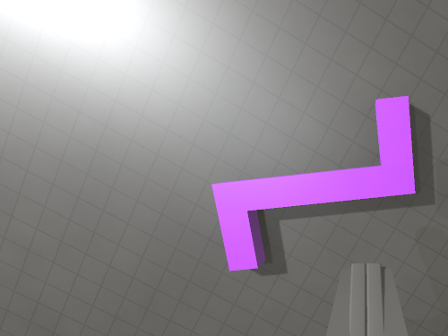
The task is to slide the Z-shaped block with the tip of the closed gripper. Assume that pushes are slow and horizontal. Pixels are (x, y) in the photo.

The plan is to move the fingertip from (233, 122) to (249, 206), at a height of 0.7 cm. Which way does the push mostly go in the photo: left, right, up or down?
down

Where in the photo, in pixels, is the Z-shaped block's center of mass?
(315, 187)

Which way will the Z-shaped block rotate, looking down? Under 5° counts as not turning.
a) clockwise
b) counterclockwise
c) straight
b
